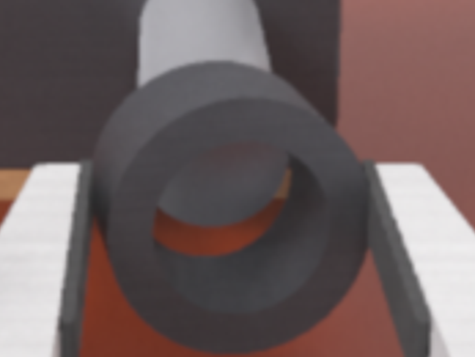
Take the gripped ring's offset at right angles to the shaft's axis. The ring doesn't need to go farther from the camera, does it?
No, it doesn't.
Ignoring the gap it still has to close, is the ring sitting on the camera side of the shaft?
No
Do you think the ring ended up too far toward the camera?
No
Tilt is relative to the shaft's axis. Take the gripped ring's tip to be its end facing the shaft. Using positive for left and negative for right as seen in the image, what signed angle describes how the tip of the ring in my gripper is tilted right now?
10°
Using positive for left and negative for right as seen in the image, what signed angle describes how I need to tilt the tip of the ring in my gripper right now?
-10°
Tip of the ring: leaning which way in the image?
Left
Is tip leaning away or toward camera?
away
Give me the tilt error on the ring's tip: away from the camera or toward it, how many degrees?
Away from the camera, 4°
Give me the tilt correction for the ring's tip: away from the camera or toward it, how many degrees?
Toward the camera, 4°
